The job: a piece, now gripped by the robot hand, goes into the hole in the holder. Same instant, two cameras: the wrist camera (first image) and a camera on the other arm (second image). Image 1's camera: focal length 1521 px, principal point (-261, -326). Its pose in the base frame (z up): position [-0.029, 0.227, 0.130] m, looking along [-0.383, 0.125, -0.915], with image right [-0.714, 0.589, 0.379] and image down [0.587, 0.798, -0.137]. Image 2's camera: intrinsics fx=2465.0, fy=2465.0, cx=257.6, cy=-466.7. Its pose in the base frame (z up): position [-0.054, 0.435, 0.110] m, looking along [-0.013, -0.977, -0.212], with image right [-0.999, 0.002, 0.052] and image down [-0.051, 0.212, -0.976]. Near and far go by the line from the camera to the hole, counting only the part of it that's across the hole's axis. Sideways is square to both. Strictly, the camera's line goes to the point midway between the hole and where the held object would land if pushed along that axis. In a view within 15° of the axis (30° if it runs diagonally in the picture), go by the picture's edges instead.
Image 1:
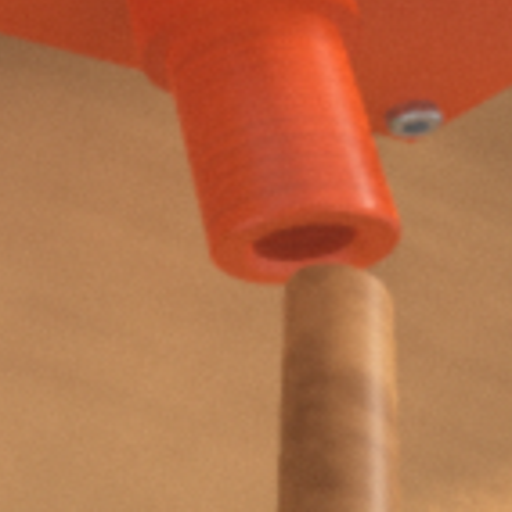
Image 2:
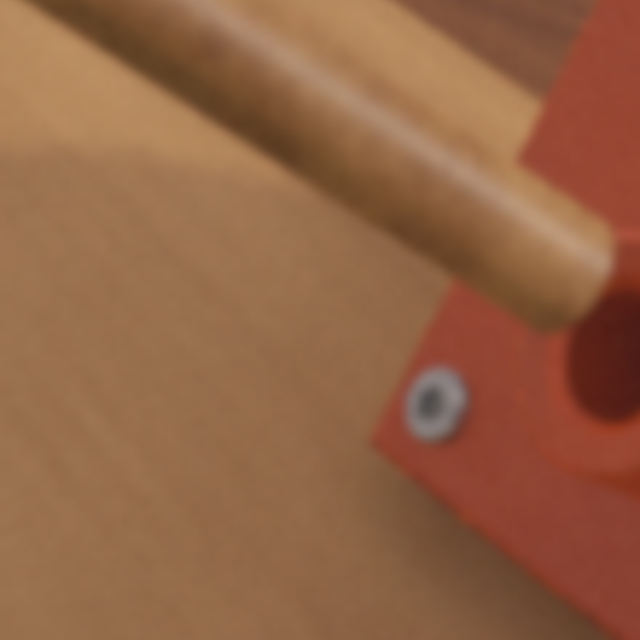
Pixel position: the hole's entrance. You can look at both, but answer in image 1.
(306, 249)

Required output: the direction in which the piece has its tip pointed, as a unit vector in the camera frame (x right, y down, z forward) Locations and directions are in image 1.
[0.32, -0.48, 0.81]

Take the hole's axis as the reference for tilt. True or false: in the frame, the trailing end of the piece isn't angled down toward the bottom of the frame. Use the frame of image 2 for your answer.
True

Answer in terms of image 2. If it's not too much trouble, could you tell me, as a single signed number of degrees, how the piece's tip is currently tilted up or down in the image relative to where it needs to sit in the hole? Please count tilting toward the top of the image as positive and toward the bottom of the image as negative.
-7°

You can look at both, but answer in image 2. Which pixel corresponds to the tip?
(570, 277)

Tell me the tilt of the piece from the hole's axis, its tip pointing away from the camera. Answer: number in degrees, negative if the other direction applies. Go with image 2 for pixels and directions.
-23

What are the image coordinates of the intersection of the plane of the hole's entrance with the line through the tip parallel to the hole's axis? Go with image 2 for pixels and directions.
(618, 300)

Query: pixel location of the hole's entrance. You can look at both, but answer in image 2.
(611, 352)

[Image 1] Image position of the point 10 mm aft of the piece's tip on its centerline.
(337, 418)

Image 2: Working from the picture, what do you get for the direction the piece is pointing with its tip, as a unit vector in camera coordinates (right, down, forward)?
[0.79, 0.57, 0.22]

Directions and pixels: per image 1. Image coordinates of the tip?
(337, 298)

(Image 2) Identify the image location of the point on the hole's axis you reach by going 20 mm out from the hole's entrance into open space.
(402, 256)

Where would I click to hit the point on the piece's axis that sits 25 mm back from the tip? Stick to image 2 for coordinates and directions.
(229, 55)

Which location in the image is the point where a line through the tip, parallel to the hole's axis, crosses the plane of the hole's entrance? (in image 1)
(319, 232)

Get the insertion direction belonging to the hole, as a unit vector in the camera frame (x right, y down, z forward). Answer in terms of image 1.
[-0.01, -0.72, 0.70]

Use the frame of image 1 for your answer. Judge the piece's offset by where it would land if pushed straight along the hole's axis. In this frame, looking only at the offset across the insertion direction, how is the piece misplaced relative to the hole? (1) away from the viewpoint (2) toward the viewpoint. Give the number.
2

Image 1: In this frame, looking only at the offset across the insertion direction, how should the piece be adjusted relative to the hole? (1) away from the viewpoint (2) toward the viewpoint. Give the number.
1
